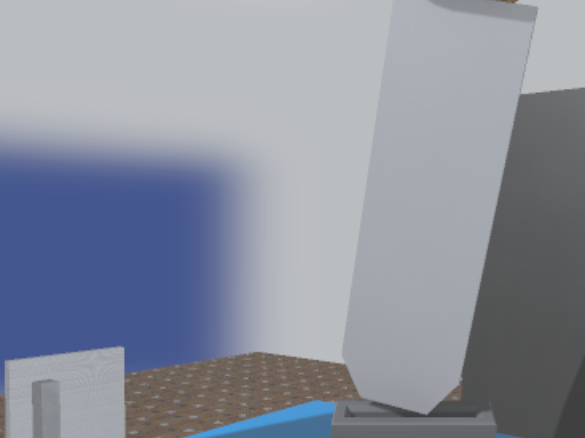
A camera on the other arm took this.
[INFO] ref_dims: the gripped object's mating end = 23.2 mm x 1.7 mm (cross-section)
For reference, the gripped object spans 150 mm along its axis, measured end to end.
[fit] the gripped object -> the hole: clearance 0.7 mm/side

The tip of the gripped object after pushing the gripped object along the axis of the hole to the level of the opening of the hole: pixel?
[393, 410]
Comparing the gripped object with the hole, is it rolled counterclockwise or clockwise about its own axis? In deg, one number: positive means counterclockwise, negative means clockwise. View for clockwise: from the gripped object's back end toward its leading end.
-14
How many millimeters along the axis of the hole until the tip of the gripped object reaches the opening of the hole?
1.2 mm
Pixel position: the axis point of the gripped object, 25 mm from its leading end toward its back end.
[415, 282]
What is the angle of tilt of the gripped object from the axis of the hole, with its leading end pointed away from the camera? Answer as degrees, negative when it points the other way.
-1
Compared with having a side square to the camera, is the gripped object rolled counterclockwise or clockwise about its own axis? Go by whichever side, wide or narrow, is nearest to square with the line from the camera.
Clockwise
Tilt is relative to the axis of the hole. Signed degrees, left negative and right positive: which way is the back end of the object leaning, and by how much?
+9°
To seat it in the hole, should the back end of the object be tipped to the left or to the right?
left
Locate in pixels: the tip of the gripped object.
[393, 405]
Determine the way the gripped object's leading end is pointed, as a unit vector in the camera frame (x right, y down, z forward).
[-0.17, 0.94, 0.30]
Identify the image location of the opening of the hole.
[413, 411]
